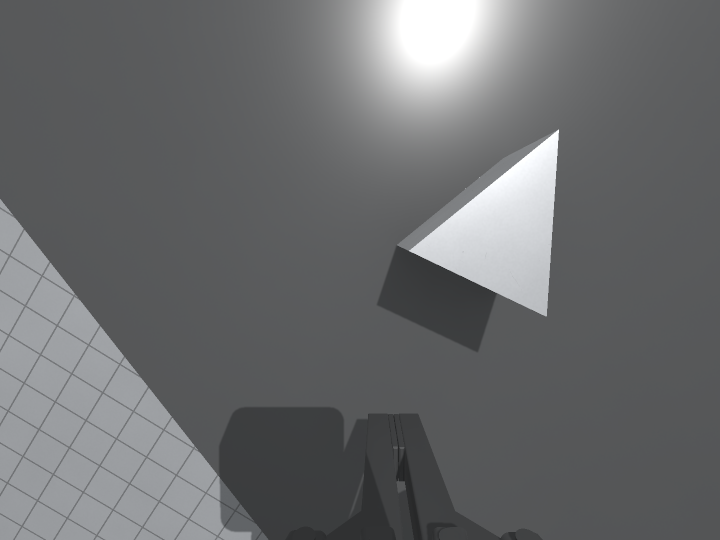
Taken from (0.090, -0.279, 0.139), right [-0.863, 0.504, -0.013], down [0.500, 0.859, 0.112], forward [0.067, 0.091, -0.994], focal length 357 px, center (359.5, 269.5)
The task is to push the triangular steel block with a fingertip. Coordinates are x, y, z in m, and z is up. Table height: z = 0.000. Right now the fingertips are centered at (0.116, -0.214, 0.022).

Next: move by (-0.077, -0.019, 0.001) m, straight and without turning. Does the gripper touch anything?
Yes

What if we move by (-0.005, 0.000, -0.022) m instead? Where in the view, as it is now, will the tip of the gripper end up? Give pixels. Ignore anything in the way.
(399, 393)
